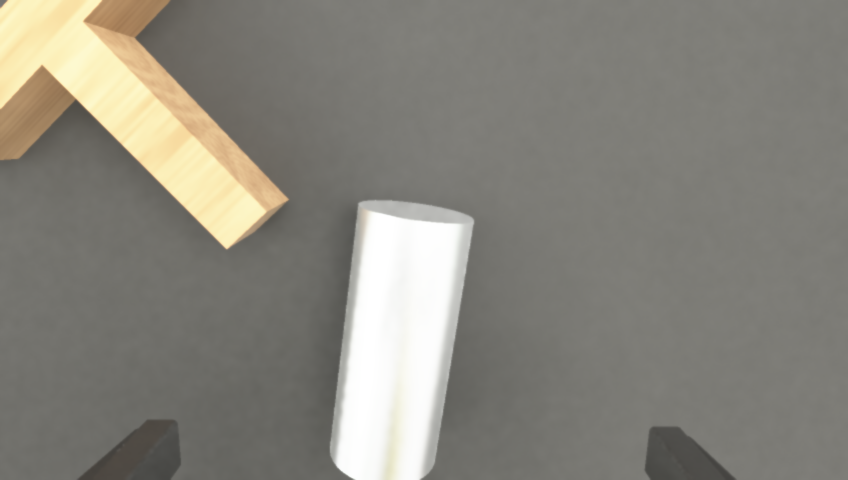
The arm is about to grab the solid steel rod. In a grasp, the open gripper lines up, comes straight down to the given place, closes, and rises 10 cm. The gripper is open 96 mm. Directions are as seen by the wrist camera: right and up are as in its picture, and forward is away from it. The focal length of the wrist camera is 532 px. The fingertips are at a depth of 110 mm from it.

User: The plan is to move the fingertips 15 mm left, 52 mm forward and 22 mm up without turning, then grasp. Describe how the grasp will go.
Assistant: It's held firmly, and lifts cleanly.

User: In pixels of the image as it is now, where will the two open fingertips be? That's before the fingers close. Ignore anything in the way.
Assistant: (207, 304) and (524, 309)

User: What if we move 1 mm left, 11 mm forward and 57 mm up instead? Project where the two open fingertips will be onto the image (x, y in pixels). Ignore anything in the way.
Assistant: (199, 171) and (623, 179)
